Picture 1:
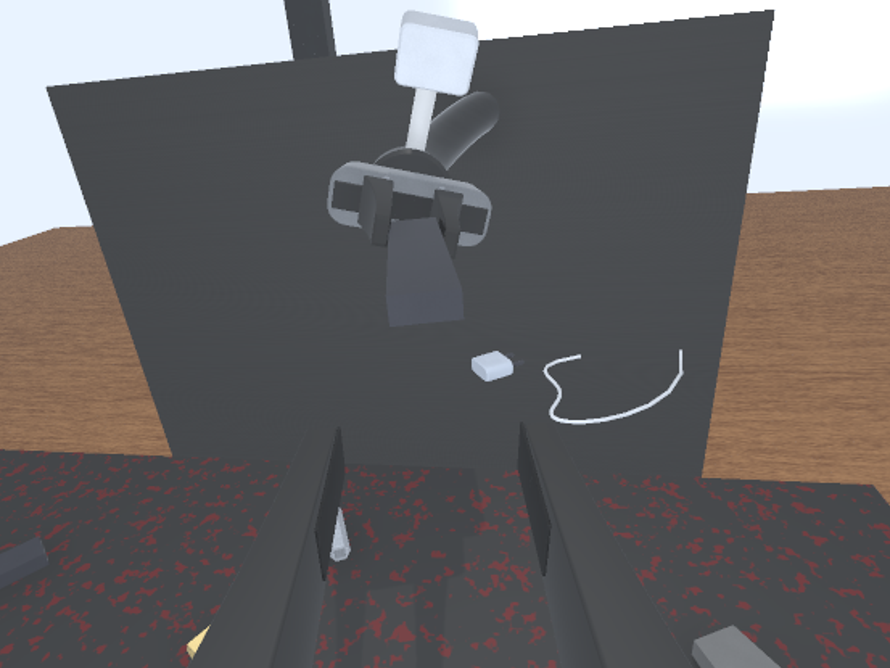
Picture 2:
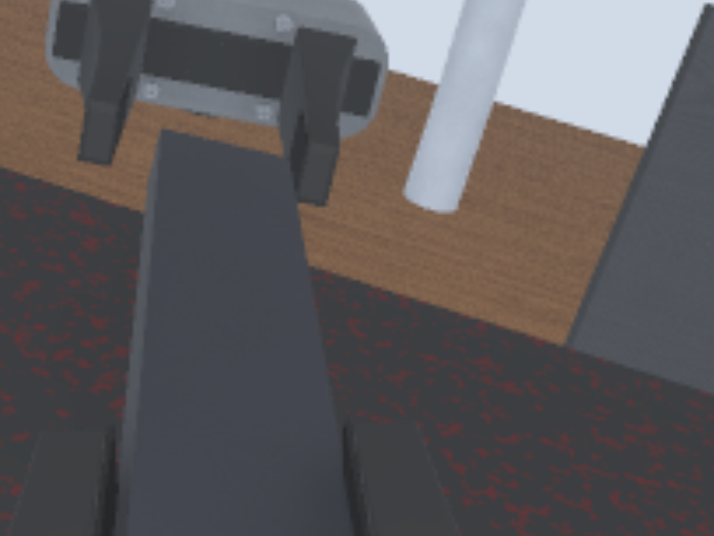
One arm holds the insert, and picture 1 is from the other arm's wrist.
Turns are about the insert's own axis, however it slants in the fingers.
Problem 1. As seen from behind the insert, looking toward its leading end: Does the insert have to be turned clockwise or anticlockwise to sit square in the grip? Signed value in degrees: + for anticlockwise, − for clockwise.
16
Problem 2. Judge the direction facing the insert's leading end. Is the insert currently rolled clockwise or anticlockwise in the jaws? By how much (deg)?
Anticlockwise, 16 deg
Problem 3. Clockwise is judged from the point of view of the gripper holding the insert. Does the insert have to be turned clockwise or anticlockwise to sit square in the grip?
Anticlockwise
